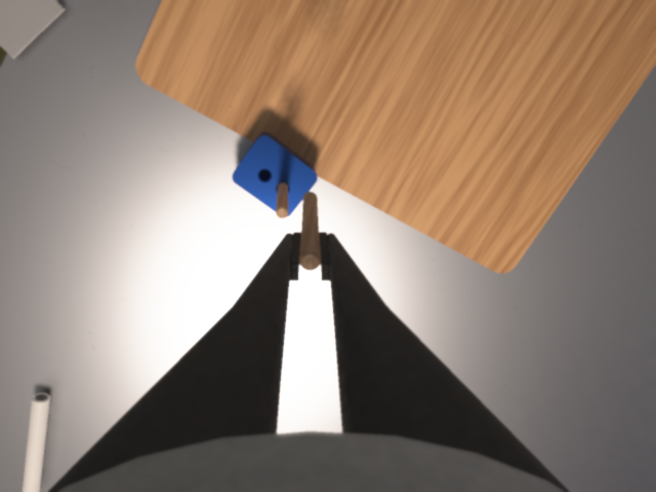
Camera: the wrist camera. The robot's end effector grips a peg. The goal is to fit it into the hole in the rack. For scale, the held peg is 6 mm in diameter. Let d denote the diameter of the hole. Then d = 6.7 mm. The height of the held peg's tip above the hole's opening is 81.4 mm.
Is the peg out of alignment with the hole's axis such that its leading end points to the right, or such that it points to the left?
right
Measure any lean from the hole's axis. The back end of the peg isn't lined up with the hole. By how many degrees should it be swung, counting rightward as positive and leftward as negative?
+3°
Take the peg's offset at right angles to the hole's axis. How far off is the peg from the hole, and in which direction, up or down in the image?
6 mm up
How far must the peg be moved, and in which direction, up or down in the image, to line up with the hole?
6 mm down
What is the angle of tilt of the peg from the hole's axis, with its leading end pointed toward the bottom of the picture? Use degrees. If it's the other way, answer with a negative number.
-1
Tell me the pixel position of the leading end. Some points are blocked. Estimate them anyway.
(310, 198)
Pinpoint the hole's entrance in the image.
(264, 175)
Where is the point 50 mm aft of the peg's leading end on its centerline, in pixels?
(310, 236)
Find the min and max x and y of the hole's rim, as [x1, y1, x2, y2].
[258, 169, 270, 181]
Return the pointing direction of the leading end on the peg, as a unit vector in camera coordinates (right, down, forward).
[-0.03, -0.33, 0.94]
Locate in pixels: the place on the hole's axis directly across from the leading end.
(257, 212)
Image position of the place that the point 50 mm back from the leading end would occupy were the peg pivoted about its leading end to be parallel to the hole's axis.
(317, 234)
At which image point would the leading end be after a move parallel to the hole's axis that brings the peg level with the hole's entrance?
(303, 164)
